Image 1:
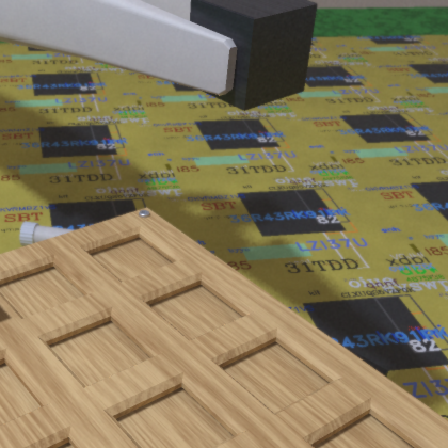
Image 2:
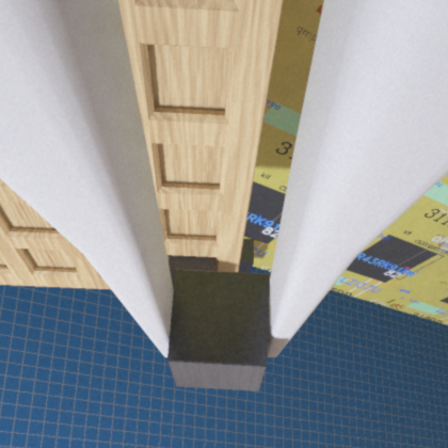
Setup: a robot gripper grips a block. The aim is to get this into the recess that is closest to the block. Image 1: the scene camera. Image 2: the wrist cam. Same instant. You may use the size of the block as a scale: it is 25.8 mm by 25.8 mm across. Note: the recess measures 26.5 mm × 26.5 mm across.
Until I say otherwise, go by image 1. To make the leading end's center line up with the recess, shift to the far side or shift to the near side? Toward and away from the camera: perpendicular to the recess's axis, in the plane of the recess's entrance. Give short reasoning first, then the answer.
Image 1: leading end at (244, 88), recess at (196, 304)
Image 2: leading end at (222, 292), recess at (188, 87)
Let g be the gap along the axis, d the offset away from image 1's camera, and s the offset to the right in image 1
s ≈ 8.8 mm
In image 1 it looks 68.4 mm out along the axis: 0.81 g + 0.59 d - 0.01 s = 68.4
In image 2 it looks 50.9 mm out along the axis: 0.68 g - 0.57 d + 0.47 s = 50.9
Solving: g = 77.2 mm, d = 10.1 mm
Answer: near side
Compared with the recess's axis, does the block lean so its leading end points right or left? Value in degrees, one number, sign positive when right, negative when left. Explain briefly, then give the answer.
Leading end at (244, 88)
20 mm back along its center line: (251, 22)
If it were straight, that would be at (252, 21)
The difference has a component of 0.8 px left
At about 3.41 px/mm, that's 0.8 / 3.41 = 0.2 mm
Its rear end leans asin(0.2 / 20) = 1° that way, so its leading end points right
Answer: 1
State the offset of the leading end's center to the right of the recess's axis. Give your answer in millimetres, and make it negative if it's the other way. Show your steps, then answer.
Leading end at (244, 88), recess at (196, 304)
Gap along the axis ≈ 77.4 mm
Pushed straight in, it lands at (221, 290)
Its miss has a component of 23.9 px right
Scale that way ≈ 2.71 px/mm
Offset = 23.9 / 2.71 = 8.8 mm
Answer: 8.8
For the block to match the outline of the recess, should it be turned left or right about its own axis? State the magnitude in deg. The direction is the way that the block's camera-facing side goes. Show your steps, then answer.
Across its leading end, its midline runs from (216, 75) to (274, 101)
Matched to the recess, that would run from (218, 75) to (273, 101)
So it's rolled about 3° right
Answer: 3 deg left
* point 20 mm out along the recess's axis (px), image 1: (200, 257)
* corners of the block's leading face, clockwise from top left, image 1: (186, 84), (245, 67), (303, 91), (244, 111)
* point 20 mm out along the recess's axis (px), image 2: (186, 135)
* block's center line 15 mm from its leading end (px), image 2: (219, 339)
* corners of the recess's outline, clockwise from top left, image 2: (146, 49), (229, 53), (225, 119), (153, 116)
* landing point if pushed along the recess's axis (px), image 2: (228, 85)
